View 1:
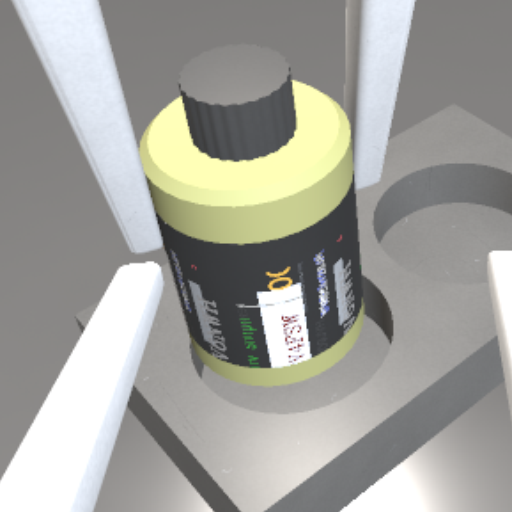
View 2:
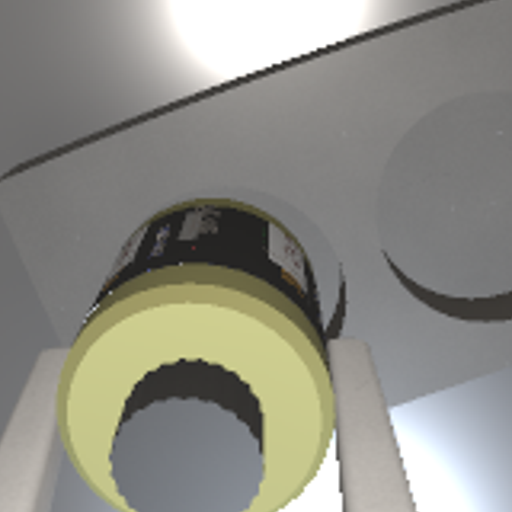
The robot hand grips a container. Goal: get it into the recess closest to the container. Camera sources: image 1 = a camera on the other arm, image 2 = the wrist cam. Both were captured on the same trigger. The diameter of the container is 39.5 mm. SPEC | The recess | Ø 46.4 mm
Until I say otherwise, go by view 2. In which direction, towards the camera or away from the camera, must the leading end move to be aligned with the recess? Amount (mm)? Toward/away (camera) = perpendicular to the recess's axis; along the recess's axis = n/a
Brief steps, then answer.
View 2: leading end at [214, 295], recess at [227, 302]
View 1: leading end at [278, 322], recess at [292, 329]
Let g be the gap along the axis, d the offset away from view 2's camera, and s the offset to the right in view 2
s ≈ -2.8 mm
In view 2 it looks -1.1 mm out along the axis: 0.34 g + 0.94 d + 0.02 s = -1.1
In view 1 it looks 2.3 mm out along the axis: 0.66 g - 0.75 d + 0.01 s = 2.3
Solving: g = 1.6 mm, d = -1.7 mm
Final answer: 1.7 mm away
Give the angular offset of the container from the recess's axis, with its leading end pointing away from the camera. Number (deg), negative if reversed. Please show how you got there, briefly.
If it were straight, the container would be seen about 19° from end-on
It's seen about 19° from end-on
Its tail end leans 19 - 19 = 0°
Final answer: 0
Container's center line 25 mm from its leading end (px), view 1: [264, 242]
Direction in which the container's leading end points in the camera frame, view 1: [0.02, 0.73, 0.69]
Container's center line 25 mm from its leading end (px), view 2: [206, 344]
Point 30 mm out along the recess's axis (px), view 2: [220, 364]
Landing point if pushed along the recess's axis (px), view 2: [214, 292]
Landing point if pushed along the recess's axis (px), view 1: [279, 326]
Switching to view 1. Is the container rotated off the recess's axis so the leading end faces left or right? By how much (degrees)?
0°
